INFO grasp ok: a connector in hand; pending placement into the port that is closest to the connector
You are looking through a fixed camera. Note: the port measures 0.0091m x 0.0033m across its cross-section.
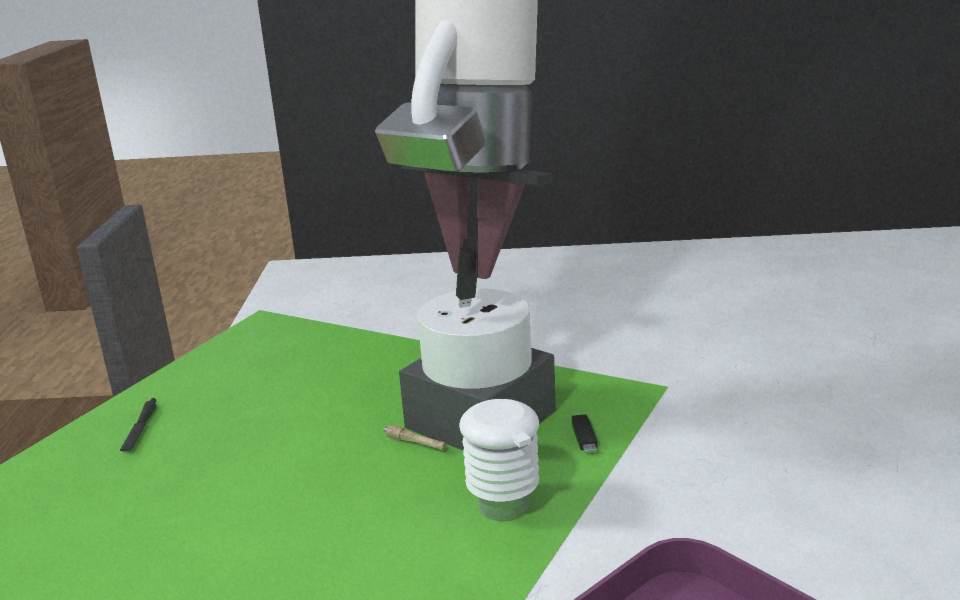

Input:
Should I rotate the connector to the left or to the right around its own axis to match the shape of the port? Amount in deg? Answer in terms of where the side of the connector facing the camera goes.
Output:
Hard to tell from this view: somewhere between 3° right and 39° right. A closer look or another angle would help.
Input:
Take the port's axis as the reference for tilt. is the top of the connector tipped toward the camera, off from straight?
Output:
yes
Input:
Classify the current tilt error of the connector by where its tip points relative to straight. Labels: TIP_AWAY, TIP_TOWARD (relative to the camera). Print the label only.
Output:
TIP_AWAY
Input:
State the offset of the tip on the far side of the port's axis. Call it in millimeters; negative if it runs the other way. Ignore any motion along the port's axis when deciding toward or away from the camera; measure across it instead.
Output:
1
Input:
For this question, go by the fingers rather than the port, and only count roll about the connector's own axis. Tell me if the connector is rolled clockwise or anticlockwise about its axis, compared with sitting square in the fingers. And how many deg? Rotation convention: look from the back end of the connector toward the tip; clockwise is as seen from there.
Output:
Can't tell exactly from this view: somewhere between 29° clockwise and 8° anticlockwise. I'd look again from closer, or from another side.
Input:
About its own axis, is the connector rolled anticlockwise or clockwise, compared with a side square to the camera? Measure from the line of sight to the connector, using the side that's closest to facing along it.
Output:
Anticlockwise
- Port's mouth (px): (468, 320)
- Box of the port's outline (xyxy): [463, 317, 473, 323]
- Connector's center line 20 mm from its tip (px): (466, 278)
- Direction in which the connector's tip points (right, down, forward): [-0.08, 0.88, 0.47]
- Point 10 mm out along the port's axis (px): (467, 306)
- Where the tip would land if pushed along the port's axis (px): (465, 319)
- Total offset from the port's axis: 2 mm
